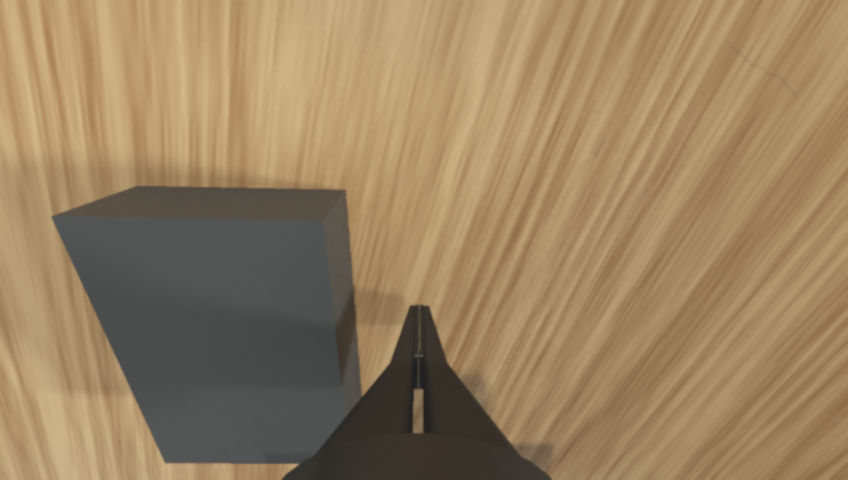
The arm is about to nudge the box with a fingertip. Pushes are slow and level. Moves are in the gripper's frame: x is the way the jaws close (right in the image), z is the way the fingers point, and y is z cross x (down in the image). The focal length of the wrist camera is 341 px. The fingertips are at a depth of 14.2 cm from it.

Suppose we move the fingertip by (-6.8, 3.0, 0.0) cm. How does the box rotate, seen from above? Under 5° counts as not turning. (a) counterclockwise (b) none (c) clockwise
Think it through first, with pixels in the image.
The push goes from (419, 319) to (267, 372).
In the image, it goes mostly left.
The center of mass is at (250, 334). Projected to the push's height, it's at (262, 316).
The push's line passes below the center of mass.
Pushing left, below the center of mass, turns it clockwise.
Answer: c
